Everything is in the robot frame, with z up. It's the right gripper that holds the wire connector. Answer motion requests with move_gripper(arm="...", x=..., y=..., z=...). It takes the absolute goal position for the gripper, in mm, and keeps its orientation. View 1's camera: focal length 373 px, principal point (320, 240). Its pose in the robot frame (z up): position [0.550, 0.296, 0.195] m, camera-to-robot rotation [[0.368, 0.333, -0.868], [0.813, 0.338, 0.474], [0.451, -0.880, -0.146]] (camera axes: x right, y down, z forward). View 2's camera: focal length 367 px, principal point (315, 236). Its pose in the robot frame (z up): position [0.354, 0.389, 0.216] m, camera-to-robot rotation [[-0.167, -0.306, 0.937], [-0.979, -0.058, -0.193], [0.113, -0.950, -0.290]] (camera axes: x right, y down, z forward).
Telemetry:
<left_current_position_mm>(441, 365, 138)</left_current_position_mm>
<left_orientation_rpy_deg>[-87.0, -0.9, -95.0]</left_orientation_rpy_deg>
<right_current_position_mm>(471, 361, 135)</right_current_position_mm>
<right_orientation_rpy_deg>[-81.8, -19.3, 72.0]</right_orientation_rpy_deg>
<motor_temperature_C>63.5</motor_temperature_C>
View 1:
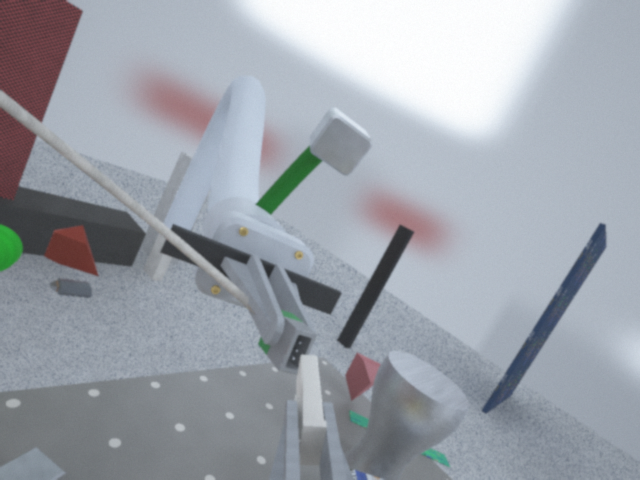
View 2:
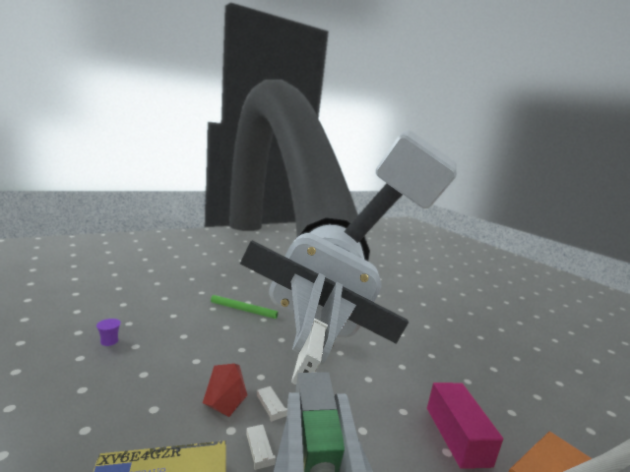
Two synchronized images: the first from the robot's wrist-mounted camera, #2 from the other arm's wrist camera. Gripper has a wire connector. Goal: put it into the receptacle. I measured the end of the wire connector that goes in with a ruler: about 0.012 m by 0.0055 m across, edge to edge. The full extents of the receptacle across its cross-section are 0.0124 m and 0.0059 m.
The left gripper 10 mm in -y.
move_gripper(arm="left", x=441, y=355, z=138)
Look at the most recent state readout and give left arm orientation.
[-87.0, -0.9, -95.0]
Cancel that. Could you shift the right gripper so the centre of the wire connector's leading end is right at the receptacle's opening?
move_gripper(arm="right", x=462, y=361, z=135)
